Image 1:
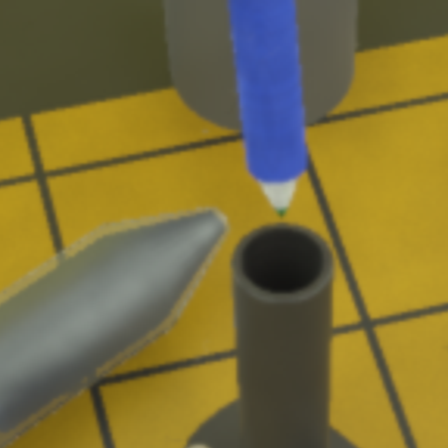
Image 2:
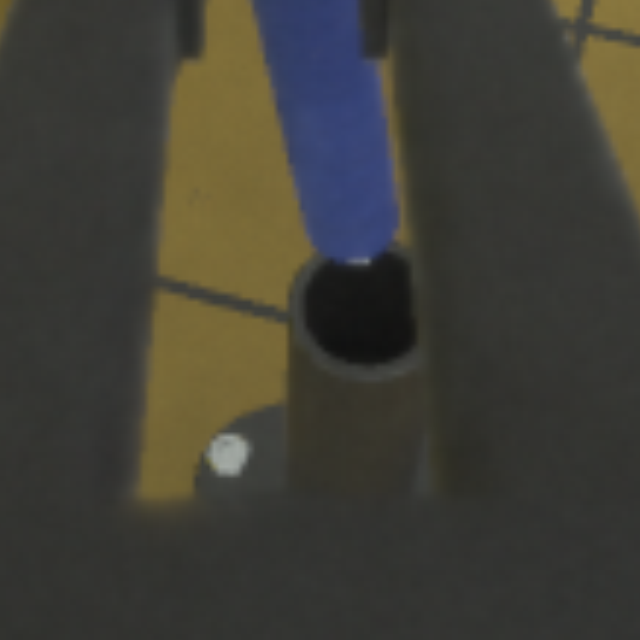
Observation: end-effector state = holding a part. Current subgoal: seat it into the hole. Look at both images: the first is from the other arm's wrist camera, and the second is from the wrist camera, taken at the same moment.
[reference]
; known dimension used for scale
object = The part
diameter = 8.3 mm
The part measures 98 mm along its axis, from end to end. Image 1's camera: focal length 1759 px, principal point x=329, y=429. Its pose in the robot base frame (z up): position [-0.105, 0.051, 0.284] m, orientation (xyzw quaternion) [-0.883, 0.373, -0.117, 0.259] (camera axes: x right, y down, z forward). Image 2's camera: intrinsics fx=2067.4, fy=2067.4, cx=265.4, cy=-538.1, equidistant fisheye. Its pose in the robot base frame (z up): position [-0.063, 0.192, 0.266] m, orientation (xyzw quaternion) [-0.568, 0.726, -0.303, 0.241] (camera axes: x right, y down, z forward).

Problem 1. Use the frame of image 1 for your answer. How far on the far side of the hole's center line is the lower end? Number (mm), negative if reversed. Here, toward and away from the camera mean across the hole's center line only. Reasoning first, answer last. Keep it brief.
Image 1: lower end at x=281, y=215, hole at x=282, y=260
Image 2: lower end at x=360, y=263, hole at x=367, y=306
Let g be the gap along the axis, d the offset away from image 1's camera, and s the offset to the right in image 1
s ≈ 0.0 mm
In image 1 it looks 6.5 mm out along the axis: 0.62 g + 0.78 d = 6.5
In image 2 it looks -1.0 mm across the axis (right is positive): -0.91 d + 0.41 s = -1.0
Solving: g = 9.1 mm, d = 1.1 mm
=> 1.1
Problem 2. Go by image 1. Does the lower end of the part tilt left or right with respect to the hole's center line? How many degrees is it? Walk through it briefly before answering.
Lower end at x=281, y=215
30 mm back along its center line: x=266, y=51
If it were straight, that would be at x=279, y=64
The difference has a component of 13.4 px left
At about 7.76 px/mm, that's 13.4 / 7.76 = 1.7 mm
Its top leans asin(1.7 / 30) = 3° that way, so its lower end points right
=> right, 3°
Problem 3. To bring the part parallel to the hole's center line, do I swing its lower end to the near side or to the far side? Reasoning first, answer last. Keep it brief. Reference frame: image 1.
If it were straight, the part would be seen about 40° from end-on
It's seen about 45° from end-on
Its top leans 45 - 40 = 5° to the far side, so its lower end points to the near side
=> far side
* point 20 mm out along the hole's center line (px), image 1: x=281, y=170
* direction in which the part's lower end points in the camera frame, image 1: [0.05, 0.62, 0.79]
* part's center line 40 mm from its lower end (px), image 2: x=321, y=57
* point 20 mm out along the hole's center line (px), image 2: x=375, y=220
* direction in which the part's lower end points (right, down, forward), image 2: [0.11, 0.71, 0.70]
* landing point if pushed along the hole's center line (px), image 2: x=357, y=300
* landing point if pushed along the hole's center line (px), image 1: x=282, y=254
